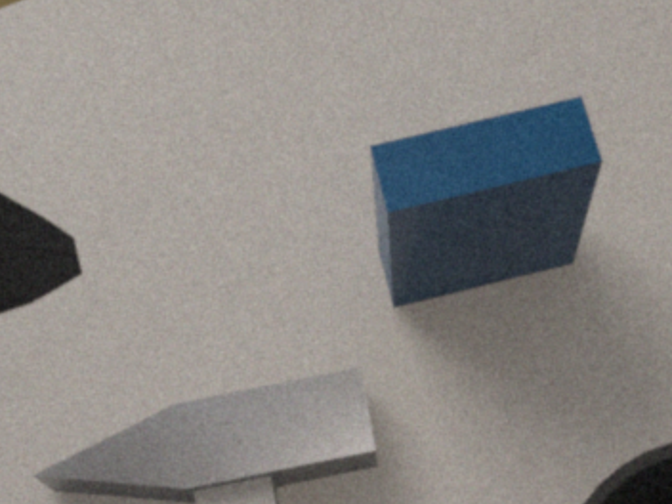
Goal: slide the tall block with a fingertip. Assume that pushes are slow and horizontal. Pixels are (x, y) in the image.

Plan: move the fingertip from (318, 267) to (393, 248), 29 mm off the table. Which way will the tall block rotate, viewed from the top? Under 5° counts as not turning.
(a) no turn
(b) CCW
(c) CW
a
